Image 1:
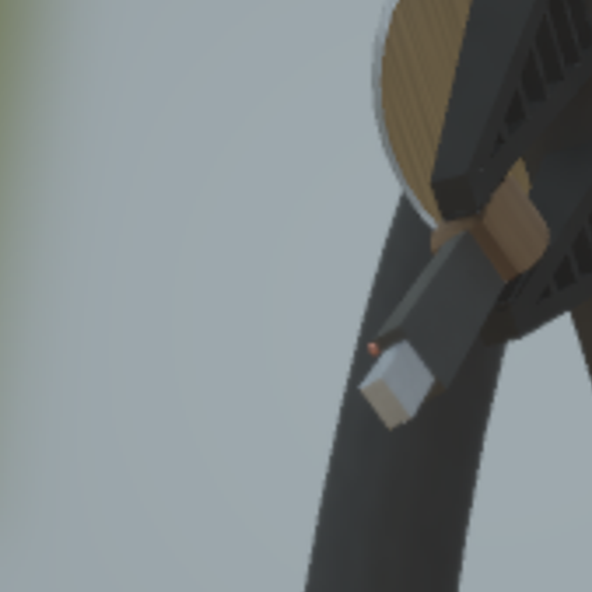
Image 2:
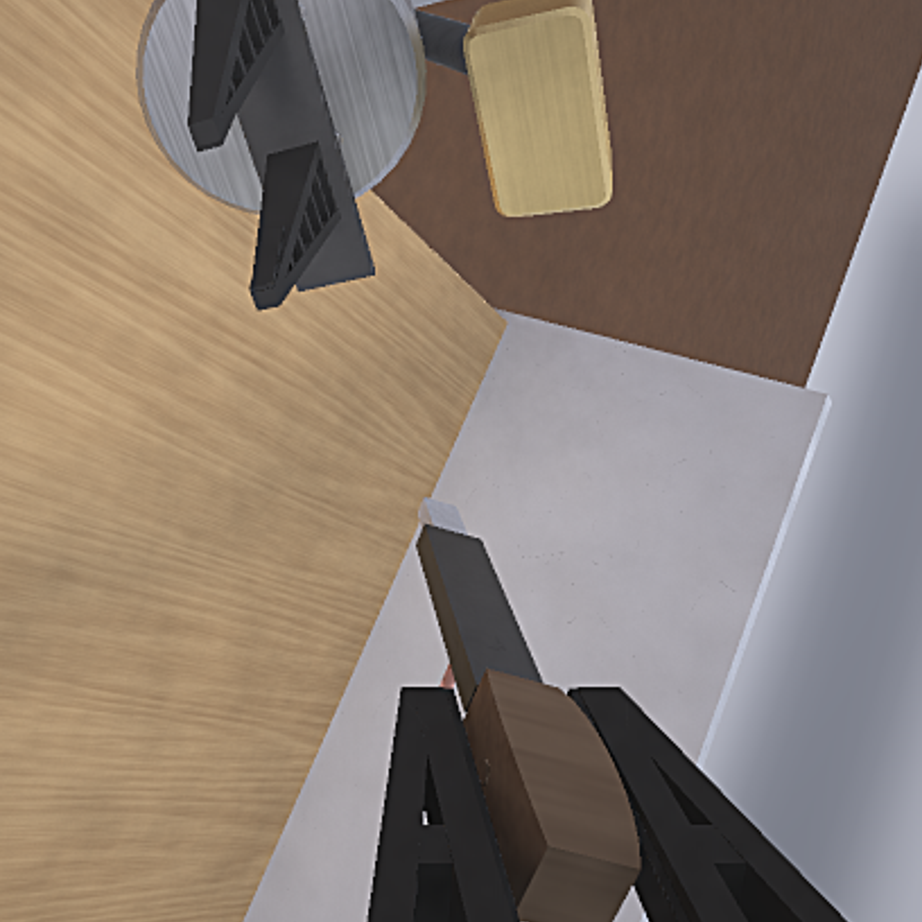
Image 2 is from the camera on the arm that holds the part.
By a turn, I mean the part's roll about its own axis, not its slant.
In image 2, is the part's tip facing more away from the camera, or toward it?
Away
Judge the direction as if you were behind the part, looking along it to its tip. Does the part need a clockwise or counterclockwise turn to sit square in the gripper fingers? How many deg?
Counterclockwise, 17.2 degrees
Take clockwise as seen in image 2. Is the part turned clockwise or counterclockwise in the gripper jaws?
Clockwise
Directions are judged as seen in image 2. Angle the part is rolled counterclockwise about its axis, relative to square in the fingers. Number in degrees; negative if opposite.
-17.2
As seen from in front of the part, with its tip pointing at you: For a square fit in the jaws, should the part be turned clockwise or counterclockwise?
Clockwise
